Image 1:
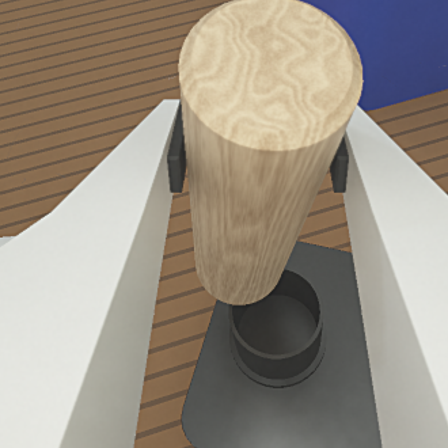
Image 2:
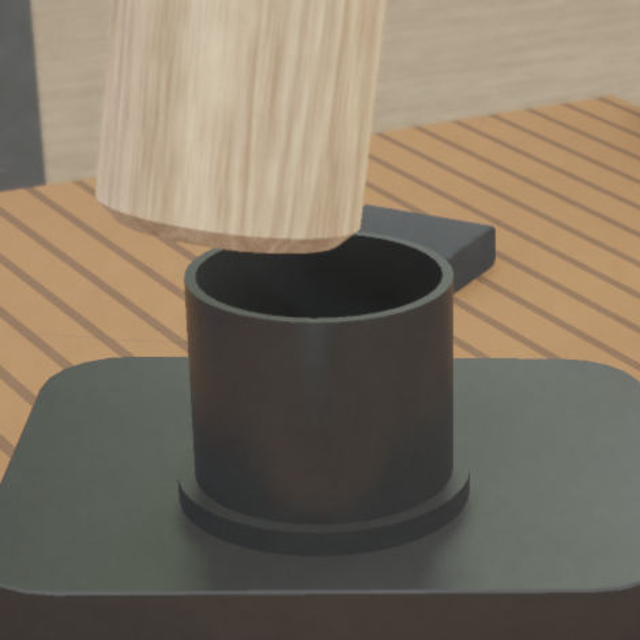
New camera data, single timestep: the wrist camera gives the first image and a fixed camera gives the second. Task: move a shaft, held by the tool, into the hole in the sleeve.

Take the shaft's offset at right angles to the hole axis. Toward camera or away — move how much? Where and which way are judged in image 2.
13.4 mm away from the camera.
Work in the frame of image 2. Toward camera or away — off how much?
13.4 mm toward the camera.
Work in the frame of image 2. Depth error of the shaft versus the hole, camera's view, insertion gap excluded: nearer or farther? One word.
nearer
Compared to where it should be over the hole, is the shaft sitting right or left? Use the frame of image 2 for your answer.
left
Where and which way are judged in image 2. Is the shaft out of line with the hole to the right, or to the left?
left
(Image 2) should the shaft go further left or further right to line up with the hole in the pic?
further right
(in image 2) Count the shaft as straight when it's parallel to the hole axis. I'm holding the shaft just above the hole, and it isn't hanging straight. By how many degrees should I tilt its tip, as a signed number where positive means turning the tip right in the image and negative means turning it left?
7.9°
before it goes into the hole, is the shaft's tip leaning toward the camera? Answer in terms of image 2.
yes
